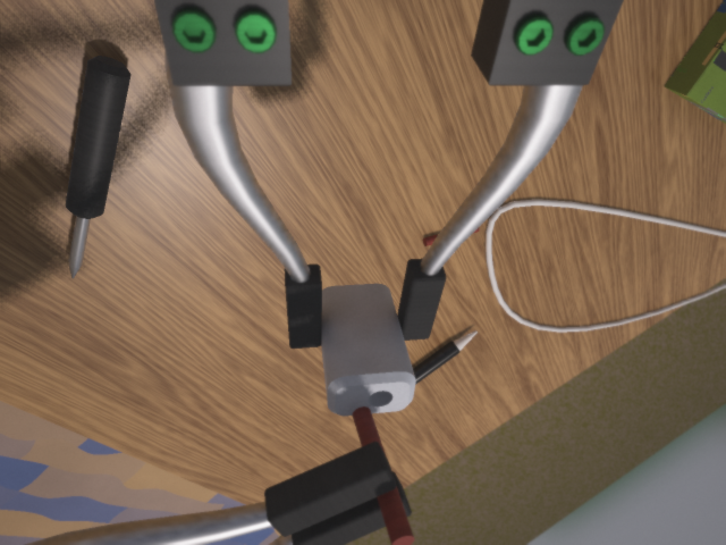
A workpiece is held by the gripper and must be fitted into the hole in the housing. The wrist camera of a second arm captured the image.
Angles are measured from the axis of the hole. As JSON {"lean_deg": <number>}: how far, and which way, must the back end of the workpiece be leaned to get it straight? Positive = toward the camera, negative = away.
{"lean_deg": -1.7}

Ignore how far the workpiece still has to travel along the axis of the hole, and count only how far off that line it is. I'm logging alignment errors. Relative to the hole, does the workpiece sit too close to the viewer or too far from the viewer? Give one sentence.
It sits too far from the viewer.

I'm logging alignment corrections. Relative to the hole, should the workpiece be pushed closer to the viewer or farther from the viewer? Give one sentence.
It should be pushed closer to the viewer.

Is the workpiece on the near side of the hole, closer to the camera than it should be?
No

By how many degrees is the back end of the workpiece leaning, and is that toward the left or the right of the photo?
7.0°, toward the right.

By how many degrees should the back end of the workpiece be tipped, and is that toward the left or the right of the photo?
7.0°, toward the left.

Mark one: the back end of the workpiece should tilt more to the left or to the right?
left

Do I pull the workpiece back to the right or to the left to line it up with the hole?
right

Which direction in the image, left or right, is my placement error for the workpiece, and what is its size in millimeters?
Left, 5.0 mm
